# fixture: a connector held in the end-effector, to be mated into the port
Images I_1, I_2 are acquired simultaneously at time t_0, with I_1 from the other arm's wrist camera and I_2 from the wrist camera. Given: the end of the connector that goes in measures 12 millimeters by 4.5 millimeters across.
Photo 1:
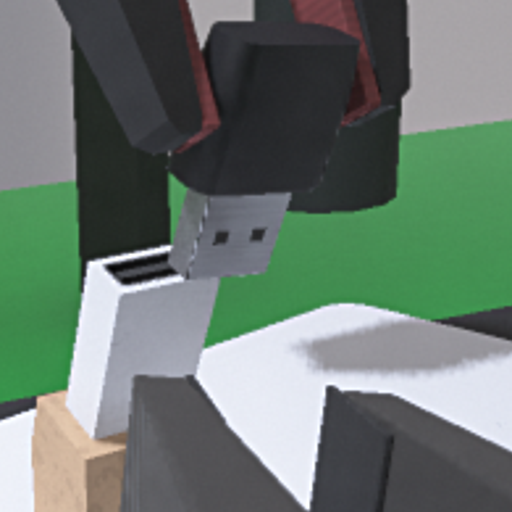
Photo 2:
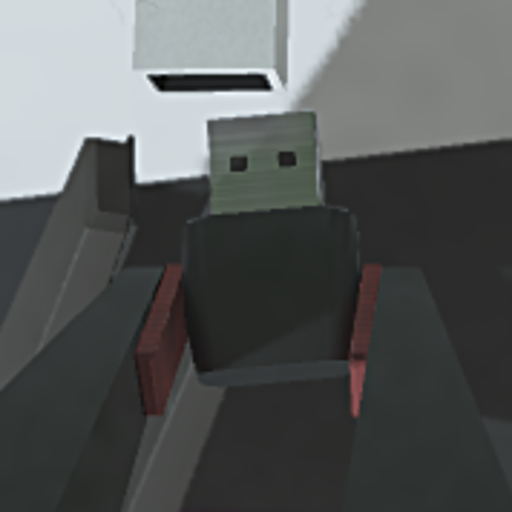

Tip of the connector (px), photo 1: (216, 268)
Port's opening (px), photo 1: (155, 267)
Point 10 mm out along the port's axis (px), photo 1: (169, 197)
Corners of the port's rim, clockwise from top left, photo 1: (103, 265), (184, 249), (206, 268), (123, 286)
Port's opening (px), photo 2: (210, 82)
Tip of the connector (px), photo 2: (263, 121)
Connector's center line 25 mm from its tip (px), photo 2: (276, 335)
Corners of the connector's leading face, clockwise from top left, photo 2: (205, 118), (314, 108), (319, 124), (213, 133)
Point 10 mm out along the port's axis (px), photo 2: (207, 170)
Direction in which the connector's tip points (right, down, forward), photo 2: [-0.09, -0.96, 0.25]
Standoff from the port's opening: 2 mm
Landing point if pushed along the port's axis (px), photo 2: (263, 101)
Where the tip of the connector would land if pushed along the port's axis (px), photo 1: (212, 285)
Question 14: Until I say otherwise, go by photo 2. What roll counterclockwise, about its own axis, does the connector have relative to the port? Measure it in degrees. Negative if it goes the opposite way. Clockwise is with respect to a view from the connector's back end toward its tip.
-2
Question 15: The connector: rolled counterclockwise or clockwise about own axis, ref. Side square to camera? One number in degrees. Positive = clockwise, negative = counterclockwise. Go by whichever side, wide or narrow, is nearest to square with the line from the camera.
-7
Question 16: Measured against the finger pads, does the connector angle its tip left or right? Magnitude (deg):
Left, 5°
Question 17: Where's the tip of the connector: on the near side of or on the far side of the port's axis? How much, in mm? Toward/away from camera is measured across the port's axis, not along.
Far side, 5 mm
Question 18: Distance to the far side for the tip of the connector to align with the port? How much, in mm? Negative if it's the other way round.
-5
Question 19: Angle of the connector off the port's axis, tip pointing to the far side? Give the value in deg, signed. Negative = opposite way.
3
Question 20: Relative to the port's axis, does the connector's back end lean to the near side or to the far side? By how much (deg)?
Near side, 3°
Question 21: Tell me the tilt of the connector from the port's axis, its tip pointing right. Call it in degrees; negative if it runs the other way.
-5
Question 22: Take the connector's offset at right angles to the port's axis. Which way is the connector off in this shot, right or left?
It's off to the right.
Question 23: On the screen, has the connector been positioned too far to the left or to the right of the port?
It has been positioned too far to the right.
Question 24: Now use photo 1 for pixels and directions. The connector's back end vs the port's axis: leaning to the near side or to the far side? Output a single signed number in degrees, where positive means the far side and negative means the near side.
5
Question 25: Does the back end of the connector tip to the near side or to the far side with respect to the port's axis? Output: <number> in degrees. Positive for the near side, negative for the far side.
-5
